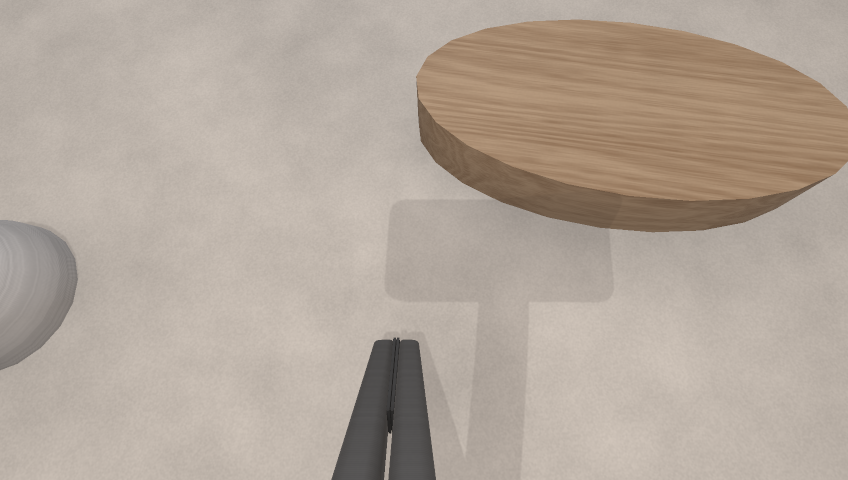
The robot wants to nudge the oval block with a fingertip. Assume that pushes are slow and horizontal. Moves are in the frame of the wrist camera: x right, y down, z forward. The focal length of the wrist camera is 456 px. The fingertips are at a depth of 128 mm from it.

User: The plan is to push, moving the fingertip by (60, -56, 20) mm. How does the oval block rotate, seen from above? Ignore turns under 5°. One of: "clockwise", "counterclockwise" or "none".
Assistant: none

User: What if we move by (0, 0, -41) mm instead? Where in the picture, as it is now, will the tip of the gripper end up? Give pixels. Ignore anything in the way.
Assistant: (384, 400)
